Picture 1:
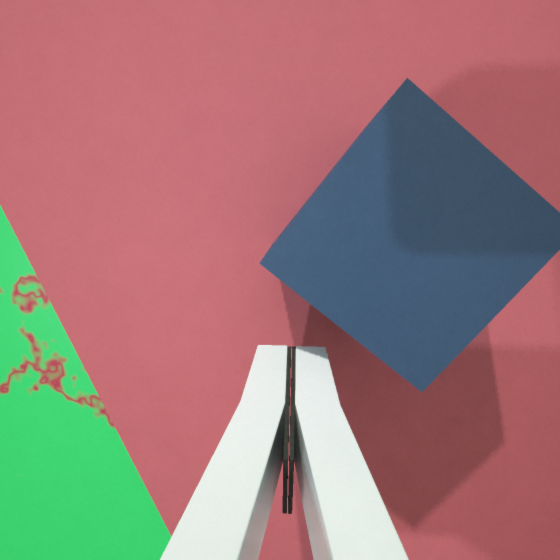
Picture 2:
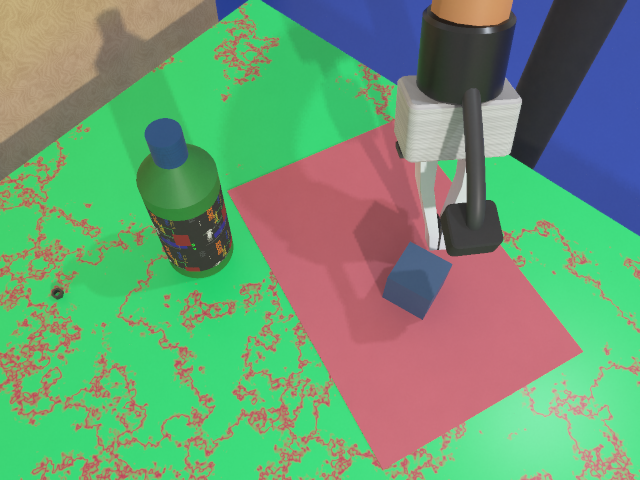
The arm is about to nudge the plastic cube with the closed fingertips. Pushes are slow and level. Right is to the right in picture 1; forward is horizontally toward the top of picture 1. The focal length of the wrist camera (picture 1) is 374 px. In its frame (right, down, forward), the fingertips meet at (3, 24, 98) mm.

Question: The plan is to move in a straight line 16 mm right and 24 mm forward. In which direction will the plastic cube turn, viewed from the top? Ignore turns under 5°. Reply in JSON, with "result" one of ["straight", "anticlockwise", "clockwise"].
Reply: {"result": "straight"}
